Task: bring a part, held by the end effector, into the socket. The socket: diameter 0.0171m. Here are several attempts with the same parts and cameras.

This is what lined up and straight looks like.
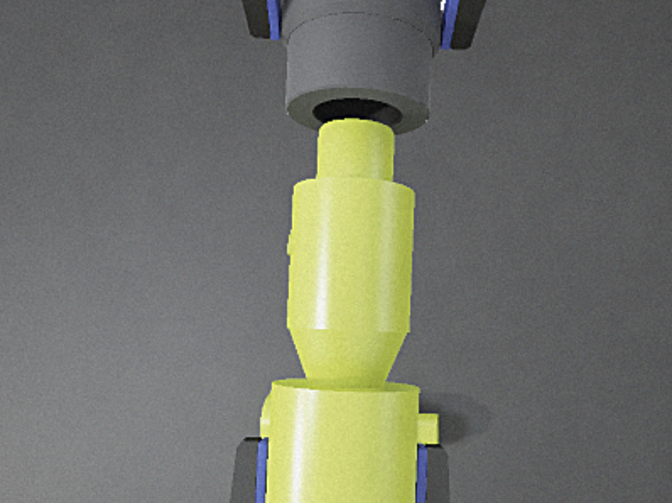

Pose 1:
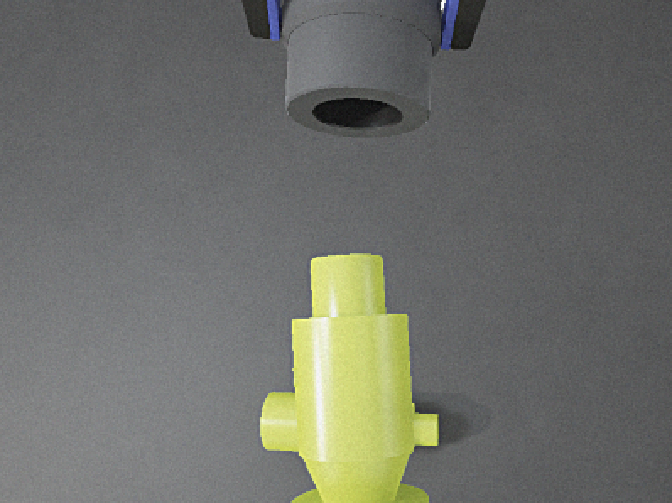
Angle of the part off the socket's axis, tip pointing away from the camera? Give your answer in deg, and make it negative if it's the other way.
-1.0

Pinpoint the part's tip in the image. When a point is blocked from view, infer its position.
[346, 258]

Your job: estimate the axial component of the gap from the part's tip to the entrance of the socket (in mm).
28

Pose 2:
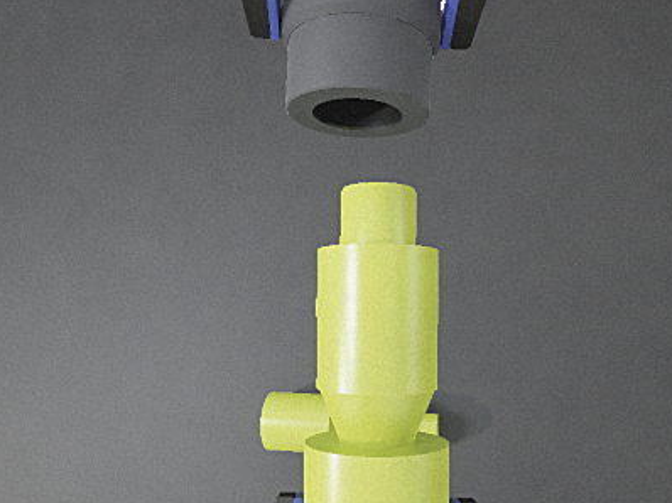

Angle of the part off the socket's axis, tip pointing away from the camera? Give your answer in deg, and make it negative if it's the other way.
-1.4

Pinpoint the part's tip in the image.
[378, 190]

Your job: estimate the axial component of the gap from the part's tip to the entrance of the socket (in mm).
14
